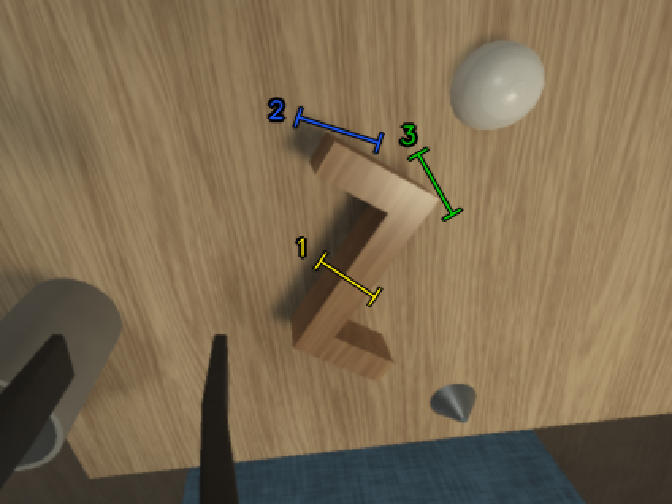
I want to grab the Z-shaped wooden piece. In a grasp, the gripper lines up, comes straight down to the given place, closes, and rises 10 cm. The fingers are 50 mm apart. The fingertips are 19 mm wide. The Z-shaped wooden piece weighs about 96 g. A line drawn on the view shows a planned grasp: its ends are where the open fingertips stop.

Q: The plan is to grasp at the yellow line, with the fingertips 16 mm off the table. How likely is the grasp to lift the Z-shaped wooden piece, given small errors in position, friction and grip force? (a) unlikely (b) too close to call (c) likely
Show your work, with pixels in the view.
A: Open fingertips: [320, 261] and [374, 296]
Way in: clear.
The fingers overlap it by 14 mm from their tips.
Width at the pads: 23 mm
Once gripped, the pads press on it head-on.
Weight: about 96 g
Center of mass: [354, 268], 9 mm horizontally from the middle of where it's gripped
The pads can hold that.
Answer: c
